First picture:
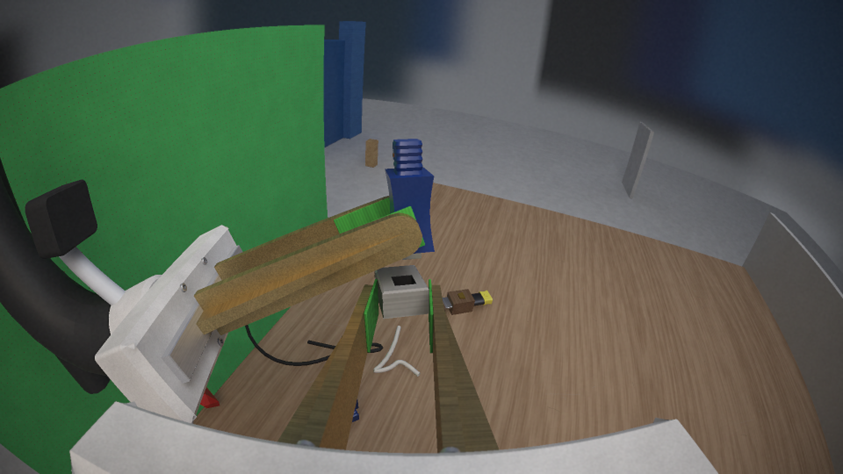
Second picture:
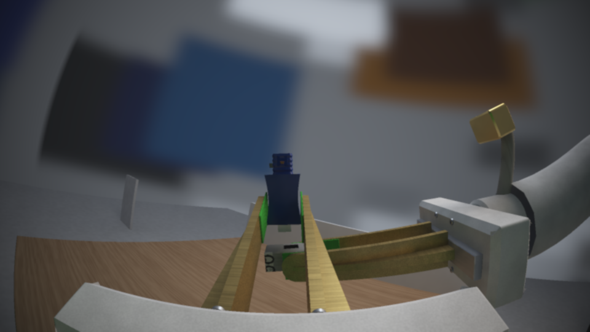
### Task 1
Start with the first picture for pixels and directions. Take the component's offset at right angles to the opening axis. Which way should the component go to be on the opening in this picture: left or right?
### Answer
left
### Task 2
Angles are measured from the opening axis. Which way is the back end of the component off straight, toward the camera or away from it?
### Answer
Toward the camera, by 2°.
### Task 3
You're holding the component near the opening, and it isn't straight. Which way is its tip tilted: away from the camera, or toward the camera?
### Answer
away
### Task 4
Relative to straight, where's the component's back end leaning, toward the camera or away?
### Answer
It's leaning toward the camera.
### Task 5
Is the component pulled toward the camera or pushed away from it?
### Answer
pushed
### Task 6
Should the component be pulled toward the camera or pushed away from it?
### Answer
pulled
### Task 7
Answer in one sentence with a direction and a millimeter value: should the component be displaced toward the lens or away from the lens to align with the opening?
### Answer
It should be displaced 4.9 mm toward the lens.
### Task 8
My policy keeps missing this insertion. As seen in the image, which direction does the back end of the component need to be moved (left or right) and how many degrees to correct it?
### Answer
Right, 2 degrees
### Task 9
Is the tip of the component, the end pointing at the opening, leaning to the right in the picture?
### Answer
Yes
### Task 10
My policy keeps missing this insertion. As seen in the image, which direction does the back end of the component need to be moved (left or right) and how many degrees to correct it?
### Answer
Right, 2 degrees
